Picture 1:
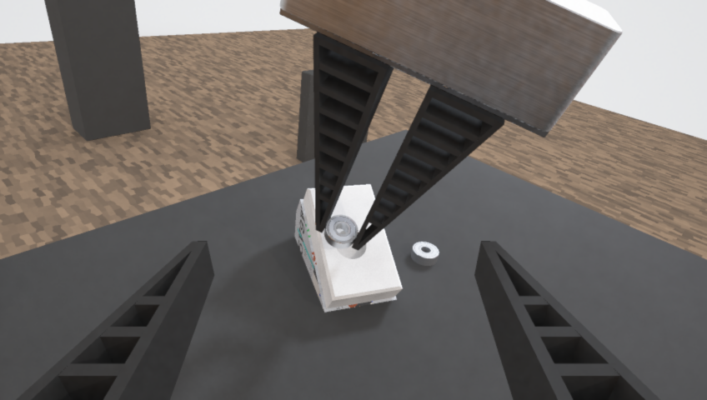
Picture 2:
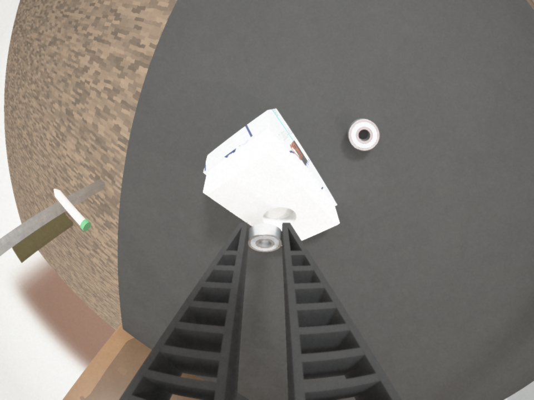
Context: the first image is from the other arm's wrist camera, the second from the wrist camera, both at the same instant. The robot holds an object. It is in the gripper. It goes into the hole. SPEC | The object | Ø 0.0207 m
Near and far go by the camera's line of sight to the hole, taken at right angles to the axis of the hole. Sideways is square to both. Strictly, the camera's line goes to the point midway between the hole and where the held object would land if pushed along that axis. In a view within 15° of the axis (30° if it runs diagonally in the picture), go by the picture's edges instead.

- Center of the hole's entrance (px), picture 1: (350, 244)
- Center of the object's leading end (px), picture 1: (339, 234)
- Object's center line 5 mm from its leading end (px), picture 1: (341, 230)
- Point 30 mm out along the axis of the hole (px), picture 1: (363, 223)
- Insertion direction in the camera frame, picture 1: [-0.27, 0.51, 0.82]
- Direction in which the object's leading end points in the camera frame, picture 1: [-0.22, 0.53, 0.82]
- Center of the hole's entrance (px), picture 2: (279, 218)
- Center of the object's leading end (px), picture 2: (265, 233)
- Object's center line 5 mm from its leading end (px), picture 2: (264, 240)
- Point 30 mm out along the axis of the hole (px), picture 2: (283, 260)
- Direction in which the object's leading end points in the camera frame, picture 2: [0.00, -0.74, 0.67]
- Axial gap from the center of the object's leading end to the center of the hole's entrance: 9.3 mm
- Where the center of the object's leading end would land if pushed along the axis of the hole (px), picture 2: (264, 221)
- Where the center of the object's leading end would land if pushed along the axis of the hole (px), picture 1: (336, 240)
